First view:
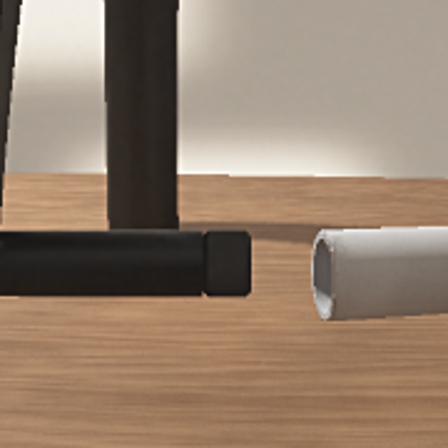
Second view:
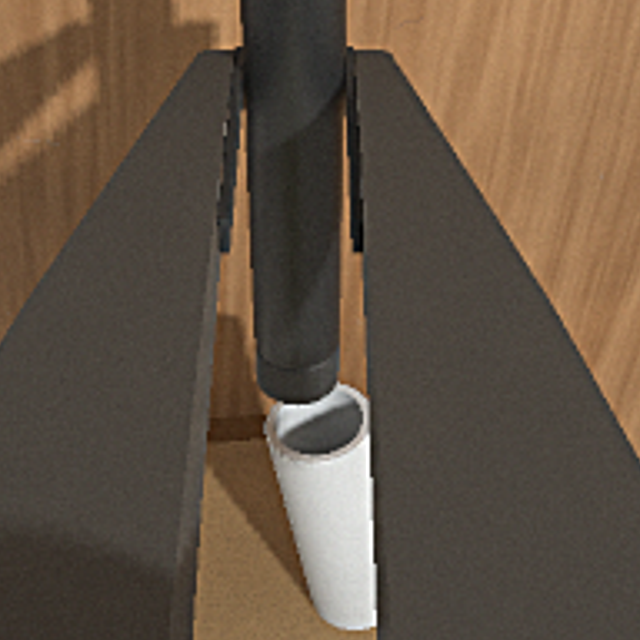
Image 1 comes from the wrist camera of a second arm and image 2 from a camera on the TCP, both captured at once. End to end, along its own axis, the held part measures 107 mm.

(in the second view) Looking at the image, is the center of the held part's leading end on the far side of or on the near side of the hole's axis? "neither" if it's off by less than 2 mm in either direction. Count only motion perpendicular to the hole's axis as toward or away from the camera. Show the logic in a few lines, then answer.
The second view: leading end at (297, 378), hole at (319, 421)
The first view: leading end at (250, 263), hole at (322, 276)
Let g be the gap along the axis, d the offset away from the second view's camera, and s the offset to the right in the second view
s ≈ -2.2 mm
In the second view it looks 8.5 mm out along the axis: 0.65 g + 0.76 d + 0.01 s = 8.5
In the first view it looks 16.2 mm out along the axis: 0.97 g + 0.03 d + 0.26 s = 16.2
Solving: g = 17.4 mm, d = -3.7 mm
Answer: Near side
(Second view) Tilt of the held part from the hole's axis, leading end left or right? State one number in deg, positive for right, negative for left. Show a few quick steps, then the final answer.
Leading end at (297, 378)
50 mm back along its center line: (294, 159)
If it were straight, that would be at (248, 161)
The difference has a component of 45.7 px right
At about 6.5 px/mm, that's 45.7 / 6.5 = 7.0 mm
Its tail end leans asin(7.0 / 50) = 8° that way, so its leading end points left
Answer: -8
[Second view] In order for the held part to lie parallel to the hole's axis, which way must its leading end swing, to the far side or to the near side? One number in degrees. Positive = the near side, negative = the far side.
2
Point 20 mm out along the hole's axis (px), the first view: (238, 279)
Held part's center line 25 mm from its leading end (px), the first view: (139, 263)
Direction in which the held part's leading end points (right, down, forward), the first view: [0.99, 0.00, 0.15]
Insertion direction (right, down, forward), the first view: [0.96, -0.03, 0.29]
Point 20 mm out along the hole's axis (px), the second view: (303, 351)
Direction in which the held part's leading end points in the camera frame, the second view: [0.00, 0.84, 0.54]
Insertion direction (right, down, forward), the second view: [0.14, 0.83, 0.53]
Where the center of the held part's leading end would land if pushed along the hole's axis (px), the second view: (311, 437)
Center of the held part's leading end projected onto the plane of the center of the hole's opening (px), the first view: (324, 260)
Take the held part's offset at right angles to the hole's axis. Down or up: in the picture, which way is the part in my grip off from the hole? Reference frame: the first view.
up
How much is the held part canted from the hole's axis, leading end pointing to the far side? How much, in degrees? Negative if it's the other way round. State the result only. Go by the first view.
-8
